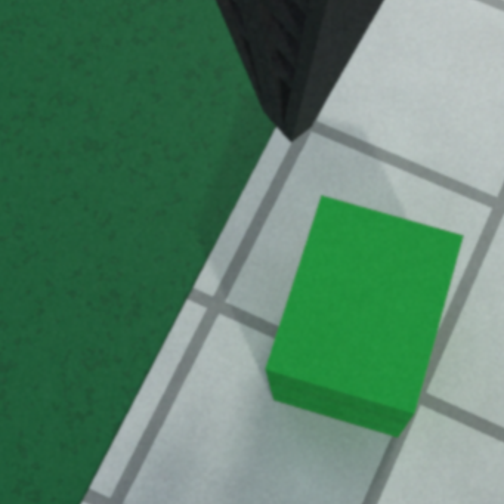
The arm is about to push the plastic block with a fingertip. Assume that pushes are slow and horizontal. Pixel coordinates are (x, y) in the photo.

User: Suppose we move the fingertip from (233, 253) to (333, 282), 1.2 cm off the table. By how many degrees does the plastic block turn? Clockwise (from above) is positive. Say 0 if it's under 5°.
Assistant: 26

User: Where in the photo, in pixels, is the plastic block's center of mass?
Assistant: (361, 323)

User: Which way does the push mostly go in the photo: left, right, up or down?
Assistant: right
